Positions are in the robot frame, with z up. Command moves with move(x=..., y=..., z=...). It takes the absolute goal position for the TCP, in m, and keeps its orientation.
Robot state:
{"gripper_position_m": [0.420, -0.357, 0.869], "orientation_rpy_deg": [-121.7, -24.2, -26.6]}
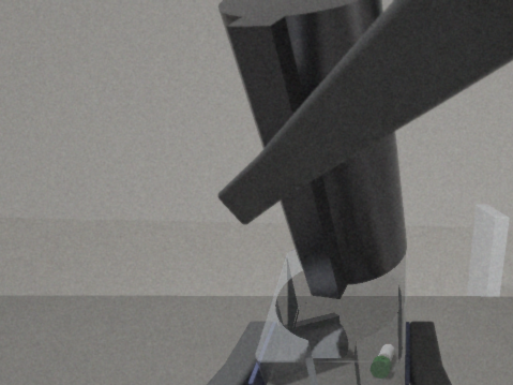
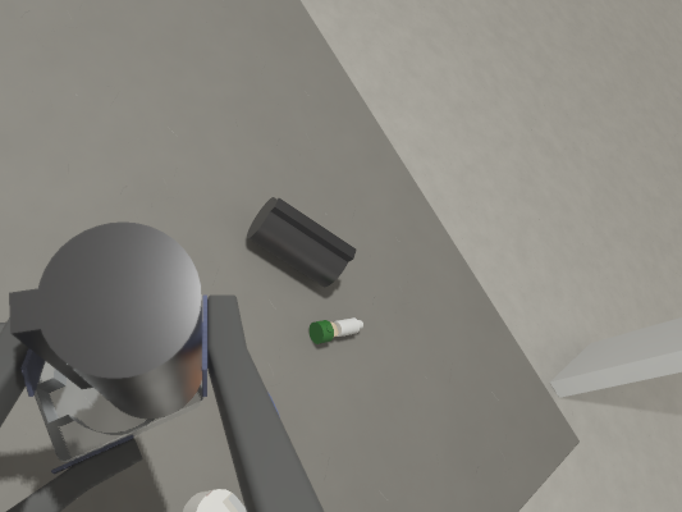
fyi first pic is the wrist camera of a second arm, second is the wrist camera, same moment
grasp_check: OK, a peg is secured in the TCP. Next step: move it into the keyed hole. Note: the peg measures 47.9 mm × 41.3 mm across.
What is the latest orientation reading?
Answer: [-121.7, -24.2, -26.6]
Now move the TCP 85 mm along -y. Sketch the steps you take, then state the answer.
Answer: Now at [0.420, -0.357, 0.869]
Move by [0.000, -0.085, 0.000]
x: 0.420 + 0.000 = 0.420
y: -0.357 - 0.085 = -0.442
z: 0.869 + 0.000 = 0.869
=> move(x=0.420, y=-0.442, z=0.869)
